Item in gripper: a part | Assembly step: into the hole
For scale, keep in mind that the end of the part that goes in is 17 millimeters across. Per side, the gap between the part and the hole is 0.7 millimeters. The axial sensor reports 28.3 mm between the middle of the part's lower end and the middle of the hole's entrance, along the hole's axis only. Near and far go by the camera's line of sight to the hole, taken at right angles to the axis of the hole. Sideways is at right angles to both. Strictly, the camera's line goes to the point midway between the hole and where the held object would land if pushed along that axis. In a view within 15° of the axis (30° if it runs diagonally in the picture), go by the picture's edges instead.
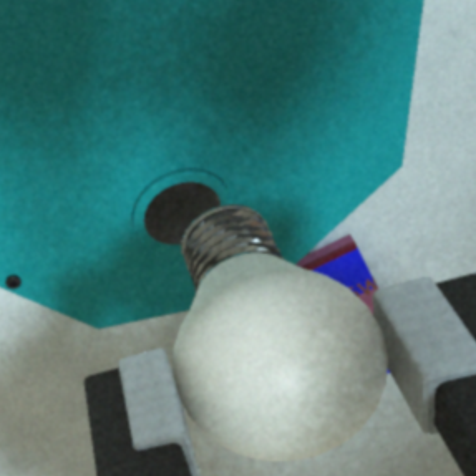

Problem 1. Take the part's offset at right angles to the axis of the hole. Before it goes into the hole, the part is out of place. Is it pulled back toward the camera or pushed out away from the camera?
Pulled back
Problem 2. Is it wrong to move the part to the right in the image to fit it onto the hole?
Yes
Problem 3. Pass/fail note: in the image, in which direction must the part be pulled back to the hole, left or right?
Left
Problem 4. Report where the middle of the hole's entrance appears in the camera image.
(181,214)
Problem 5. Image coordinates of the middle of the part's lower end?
(222,236)
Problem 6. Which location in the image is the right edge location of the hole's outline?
(219,199)
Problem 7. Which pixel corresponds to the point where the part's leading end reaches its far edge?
(232,263)
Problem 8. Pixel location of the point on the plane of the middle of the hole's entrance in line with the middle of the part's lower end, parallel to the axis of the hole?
(194,166)
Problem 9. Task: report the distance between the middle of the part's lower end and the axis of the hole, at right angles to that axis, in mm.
13 mm
